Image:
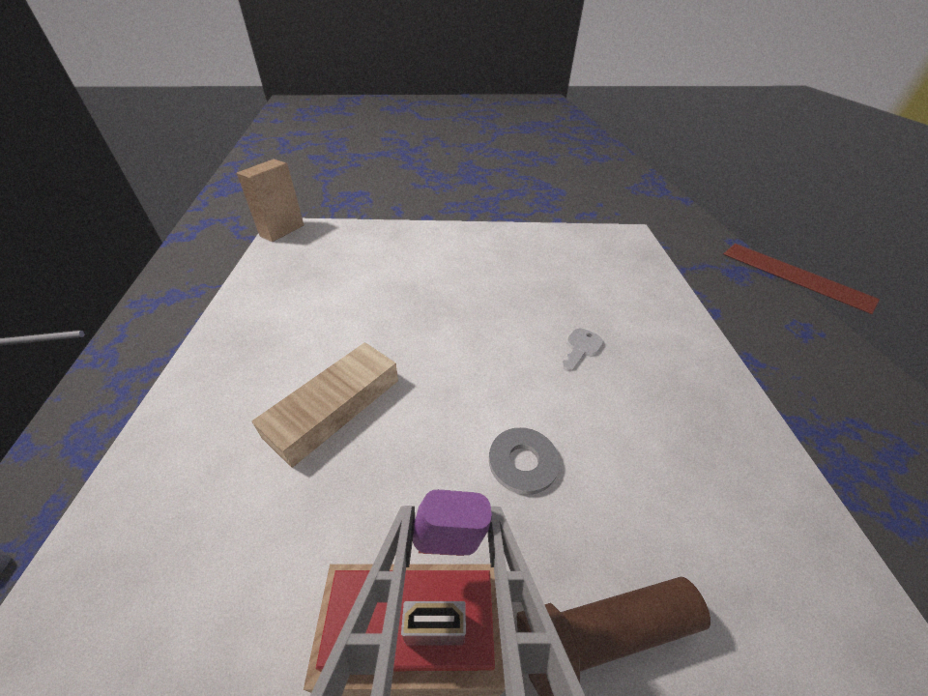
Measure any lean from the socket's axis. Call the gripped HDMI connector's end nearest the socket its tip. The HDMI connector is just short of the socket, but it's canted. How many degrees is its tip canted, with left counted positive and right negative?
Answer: +9.4°
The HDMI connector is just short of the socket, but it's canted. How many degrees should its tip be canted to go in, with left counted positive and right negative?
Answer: -9.4°
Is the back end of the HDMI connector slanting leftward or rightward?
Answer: It slants rightward.
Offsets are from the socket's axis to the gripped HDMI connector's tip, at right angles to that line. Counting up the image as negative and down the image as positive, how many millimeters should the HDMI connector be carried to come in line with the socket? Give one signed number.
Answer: +18 mm
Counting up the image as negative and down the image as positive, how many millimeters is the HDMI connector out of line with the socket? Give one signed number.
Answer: -18 mm
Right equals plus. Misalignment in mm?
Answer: 1 mm
